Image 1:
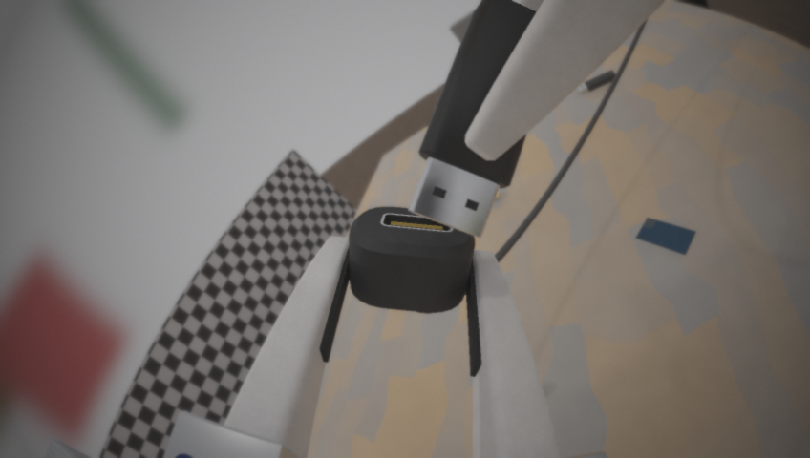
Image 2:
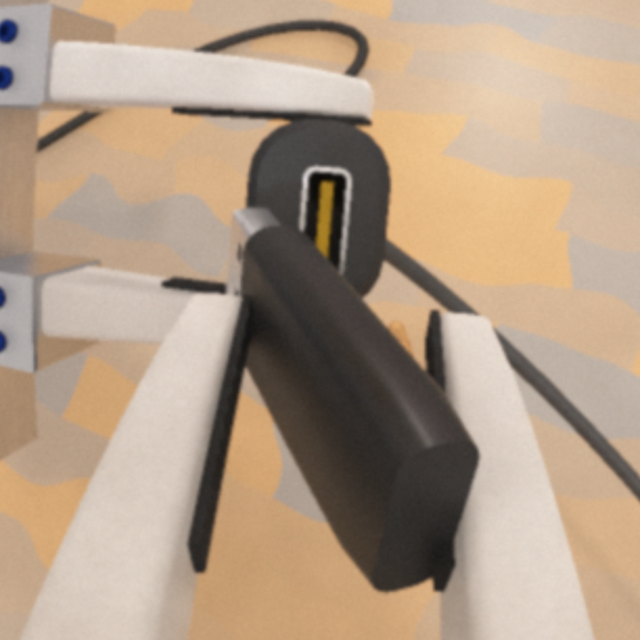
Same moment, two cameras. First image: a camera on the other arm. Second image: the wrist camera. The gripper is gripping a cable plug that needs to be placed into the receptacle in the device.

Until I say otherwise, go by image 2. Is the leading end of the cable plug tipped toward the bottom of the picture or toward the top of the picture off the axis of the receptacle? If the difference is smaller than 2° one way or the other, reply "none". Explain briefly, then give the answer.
Leading end at (247, 258)
50 mm back along its center line: (418, 516)
If it were straight, that would be at (139, 366)
The difference has a component of 180.7 px toward the bottom of the picture
At about 12.45 px/mm, that's 180.7 / 12.45 = 14.5 mm
Its tail end leans asin(14.5 / 50) = 17° that way, so its leading end points toward the top of the picture
Final answer: up

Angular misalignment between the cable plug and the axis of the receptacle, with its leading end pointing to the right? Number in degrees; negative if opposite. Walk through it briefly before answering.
Leading end at (247, 258)
50 mm back along its center line: (418, 516)
If it were straight, that would be at (139, 366)
The difference has a component of 270.0 px to the right
At about 13.68 px/mm, that's 270.0 / 13.68 = 19.7 mm
Its tail end leans asin(19.7 / 50) = 23° that way, so its leading end points to the left
Final answer: -23

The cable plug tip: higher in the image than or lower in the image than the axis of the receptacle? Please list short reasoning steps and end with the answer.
Leading end at (247, 258), receptacle at (323, 224)
Gap along the axis ≈ 5.0 mm
Pushed straight in, it lands at (252, 253)
Its miss has a component of 28.9 px toward the bottom of the picture
Scale that way ≈ 7.03 px/mm
Offset = 28.9 / 7.03 = 4.1 mm
Final answer: lower

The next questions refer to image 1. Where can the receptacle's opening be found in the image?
(417, 222)

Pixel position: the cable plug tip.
(443, 224)

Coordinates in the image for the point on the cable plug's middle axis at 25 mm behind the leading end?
(486, 106)

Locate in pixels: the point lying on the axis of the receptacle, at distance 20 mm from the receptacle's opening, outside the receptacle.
(426, 133)

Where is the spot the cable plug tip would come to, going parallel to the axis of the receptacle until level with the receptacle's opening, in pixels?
(440, 247)

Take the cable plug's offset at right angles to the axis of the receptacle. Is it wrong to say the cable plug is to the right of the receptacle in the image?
No

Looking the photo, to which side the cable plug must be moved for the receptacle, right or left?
Left
